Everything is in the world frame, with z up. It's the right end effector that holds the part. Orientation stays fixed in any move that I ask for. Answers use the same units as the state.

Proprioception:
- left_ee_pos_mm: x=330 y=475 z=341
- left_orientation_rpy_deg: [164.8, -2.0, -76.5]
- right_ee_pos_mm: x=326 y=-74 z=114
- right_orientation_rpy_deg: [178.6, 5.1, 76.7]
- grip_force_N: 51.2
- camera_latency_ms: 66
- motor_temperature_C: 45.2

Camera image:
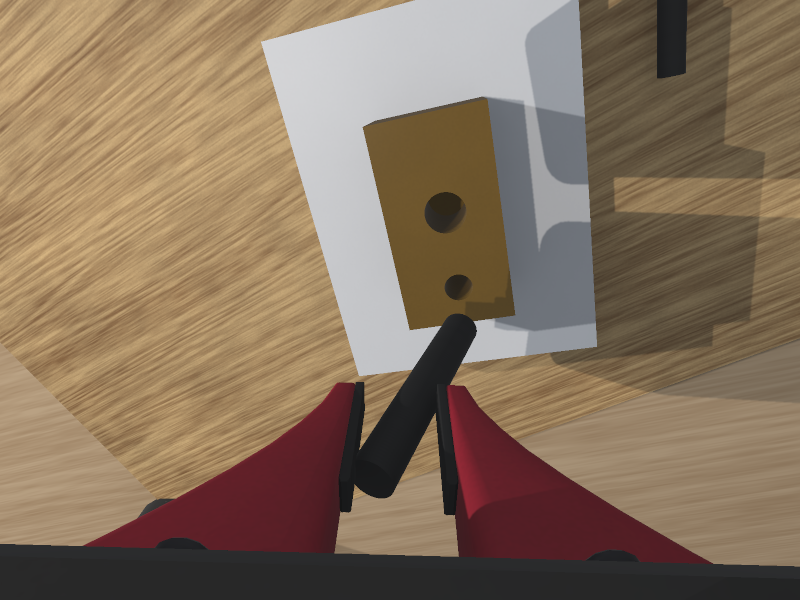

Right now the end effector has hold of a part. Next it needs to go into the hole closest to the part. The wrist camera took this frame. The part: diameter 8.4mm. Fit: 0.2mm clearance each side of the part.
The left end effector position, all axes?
x=330 y=475 z=341
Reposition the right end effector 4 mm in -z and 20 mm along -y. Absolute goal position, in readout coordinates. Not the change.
x=326 y=-94 z=110
